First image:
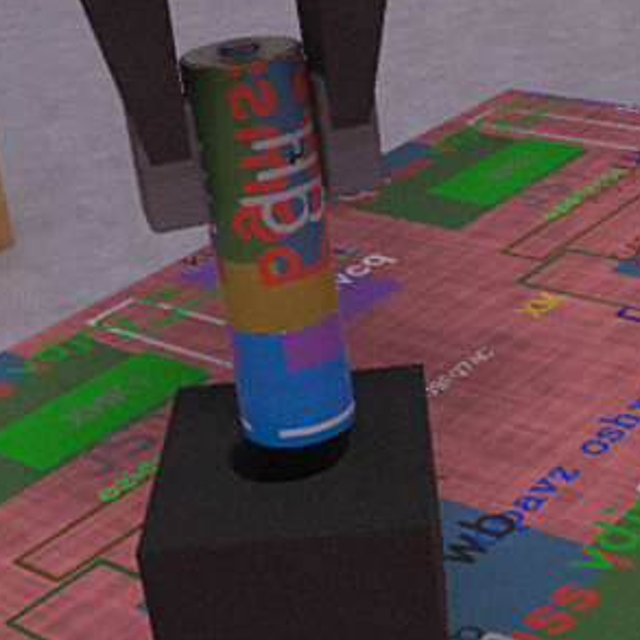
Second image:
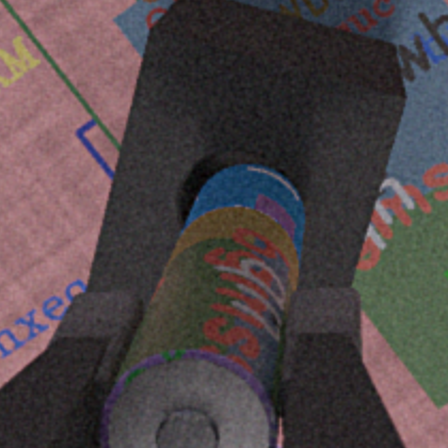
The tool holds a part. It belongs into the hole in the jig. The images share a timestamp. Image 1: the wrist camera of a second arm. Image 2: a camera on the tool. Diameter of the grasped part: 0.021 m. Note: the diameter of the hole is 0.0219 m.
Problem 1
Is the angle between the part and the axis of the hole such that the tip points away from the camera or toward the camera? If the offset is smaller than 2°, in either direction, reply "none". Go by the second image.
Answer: away
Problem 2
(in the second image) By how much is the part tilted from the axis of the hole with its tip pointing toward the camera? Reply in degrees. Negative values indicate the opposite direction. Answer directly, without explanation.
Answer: -3
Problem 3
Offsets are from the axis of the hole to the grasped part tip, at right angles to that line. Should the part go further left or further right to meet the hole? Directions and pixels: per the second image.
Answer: left
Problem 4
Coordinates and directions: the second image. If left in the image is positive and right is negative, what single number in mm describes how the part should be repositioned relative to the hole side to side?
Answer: +3.0 mm
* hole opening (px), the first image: (287, 449)
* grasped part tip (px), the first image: (300, 421)
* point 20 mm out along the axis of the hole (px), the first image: (272, 354)
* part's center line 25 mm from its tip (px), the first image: (279, 297)
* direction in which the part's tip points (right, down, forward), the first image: [0.11, 0.91, 0.39]
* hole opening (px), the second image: (235, 206)
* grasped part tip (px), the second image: (249, 217)
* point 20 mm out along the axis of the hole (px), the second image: (222, 252)
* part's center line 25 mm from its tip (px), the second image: (233, 273)
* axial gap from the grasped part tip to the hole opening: 5.2 mm
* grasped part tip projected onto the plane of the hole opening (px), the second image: (251, 206)
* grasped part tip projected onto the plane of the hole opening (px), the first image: (303, 446)
